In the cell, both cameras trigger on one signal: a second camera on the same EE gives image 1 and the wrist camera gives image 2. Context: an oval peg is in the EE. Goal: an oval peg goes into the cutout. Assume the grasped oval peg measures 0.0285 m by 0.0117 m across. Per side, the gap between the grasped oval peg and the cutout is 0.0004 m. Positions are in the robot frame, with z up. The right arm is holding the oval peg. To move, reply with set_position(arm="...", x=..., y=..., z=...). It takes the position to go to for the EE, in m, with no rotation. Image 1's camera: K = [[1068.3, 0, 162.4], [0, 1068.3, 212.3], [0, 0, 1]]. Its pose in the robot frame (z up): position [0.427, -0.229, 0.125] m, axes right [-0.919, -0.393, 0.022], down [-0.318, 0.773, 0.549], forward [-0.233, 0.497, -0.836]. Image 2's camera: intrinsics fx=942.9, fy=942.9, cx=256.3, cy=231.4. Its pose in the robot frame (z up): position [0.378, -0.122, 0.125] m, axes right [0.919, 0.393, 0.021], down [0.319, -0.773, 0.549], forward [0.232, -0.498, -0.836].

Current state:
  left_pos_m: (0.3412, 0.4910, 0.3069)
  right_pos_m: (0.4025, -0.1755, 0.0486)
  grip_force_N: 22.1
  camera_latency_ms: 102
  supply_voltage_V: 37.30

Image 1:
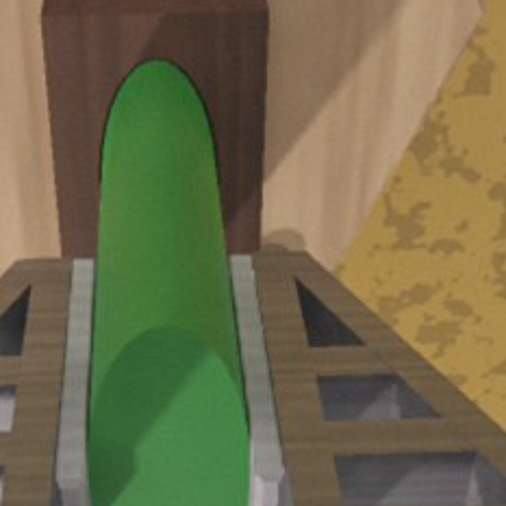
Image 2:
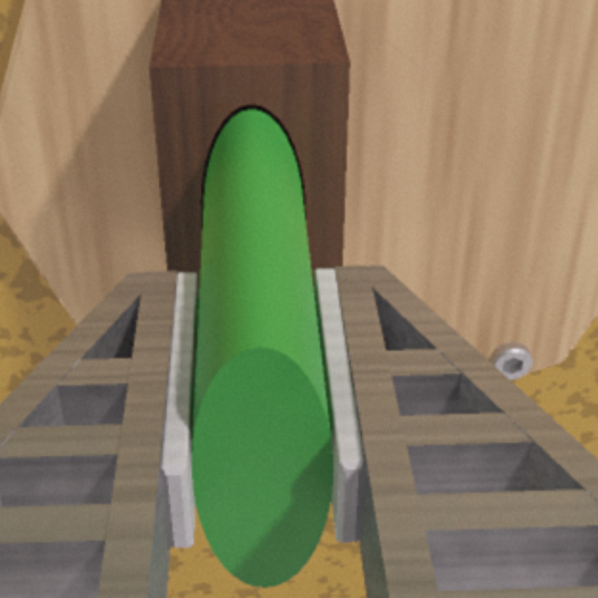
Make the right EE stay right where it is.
set_position(arm="right", x=0.4025, y=-0.1755, z=0.0486)

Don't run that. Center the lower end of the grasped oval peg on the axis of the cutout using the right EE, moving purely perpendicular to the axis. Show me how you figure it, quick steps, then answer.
Now at (0.4025, -0.1755, 0.0486)
Move by (-0.0001, 0.0002, 0.0000)
x: 0.4025 - 0.0001 = 0.4024
y: -0.1755 + 0.0002 = -0.1753
z: 0.0486 + 0.0000 = 0.0486
=> set_position(arm="right", x=0.4024, y=-0.1753, z=0.0486)
